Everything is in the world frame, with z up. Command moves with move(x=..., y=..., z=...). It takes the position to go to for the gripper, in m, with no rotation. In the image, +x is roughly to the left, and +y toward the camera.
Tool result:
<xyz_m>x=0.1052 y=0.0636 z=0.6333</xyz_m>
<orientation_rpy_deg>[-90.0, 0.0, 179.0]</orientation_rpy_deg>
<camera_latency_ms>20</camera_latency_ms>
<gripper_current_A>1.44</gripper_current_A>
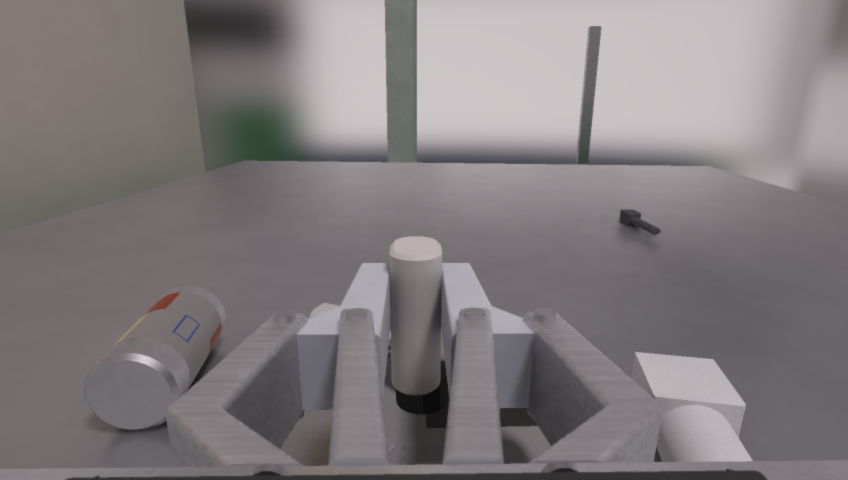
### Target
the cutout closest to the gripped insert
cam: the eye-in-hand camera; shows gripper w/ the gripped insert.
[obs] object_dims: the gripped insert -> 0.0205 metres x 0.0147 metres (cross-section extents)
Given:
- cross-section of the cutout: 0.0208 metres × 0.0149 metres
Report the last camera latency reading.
20 ms
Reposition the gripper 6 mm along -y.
move(x=0.1052, y=0.0576, z=0.6333)
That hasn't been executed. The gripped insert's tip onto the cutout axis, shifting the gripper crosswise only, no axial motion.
move(x=0.1037, y=0.0706, z=0.6333)
